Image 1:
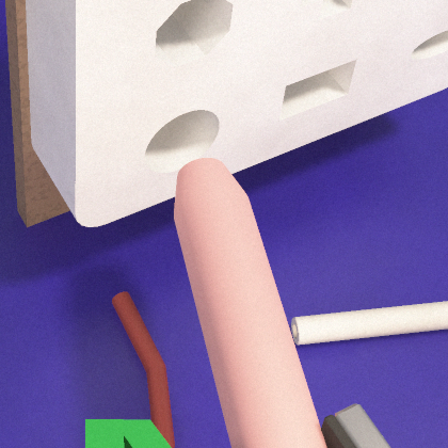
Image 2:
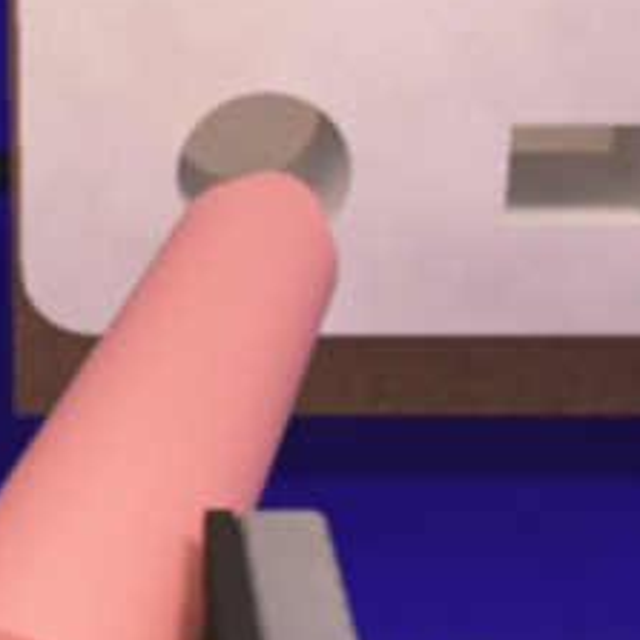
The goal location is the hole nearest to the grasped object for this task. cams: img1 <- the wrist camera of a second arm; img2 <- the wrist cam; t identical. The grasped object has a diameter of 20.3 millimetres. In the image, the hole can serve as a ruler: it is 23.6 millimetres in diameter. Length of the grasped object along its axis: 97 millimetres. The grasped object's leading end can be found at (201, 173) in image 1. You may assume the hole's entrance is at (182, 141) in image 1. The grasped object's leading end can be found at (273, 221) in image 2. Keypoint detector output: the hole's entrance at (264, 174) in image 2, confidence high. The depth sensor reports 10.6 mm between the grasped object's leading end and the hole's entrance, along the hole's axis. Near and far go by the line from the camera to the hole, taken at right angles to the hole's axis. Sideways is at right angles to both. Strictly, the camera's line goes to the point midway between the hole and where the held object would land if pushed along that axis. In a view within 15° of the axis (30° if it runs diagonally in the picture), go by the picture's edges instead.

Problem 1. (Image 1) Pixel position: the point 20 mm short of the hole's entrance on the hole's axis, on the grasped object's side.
(220, 193)
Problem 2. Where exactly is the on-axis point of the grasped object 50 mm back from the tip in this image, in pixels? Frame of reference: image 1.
(246, 334)
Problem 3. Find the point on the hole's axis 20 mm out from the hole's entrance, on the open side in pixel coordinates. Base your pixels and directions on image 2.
(283, 235)
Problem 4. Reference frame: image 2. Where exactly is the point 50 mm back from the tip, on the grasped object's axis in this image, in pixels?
(176, 414)
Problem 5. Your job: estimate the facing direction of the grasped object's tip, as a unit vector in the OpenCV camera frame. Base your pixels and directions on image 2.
[0.31, -0.26, 0.91]
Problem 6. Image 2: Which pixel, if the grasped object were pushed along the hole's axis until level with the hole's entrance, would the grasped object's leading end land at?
(263, 189)
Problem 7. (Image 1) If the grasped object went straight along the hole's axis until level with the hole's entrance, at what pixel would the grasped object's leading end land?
(181, 147)
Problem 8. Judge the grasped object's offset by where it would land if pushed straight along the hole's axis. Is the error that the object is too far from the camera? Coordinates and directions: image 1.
Yes
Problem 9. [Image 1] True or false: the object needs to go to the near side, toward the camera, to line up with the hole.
True
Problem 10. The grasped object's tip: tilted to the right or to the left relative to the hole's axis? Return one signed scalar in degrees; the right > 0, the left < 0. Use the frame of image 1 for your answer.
16
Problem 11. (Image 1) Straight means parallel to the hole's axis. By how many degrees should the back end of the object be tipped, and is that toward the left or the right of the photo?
16°, toward the right.
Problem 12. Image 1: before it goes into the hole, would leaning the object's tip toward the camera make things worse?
no
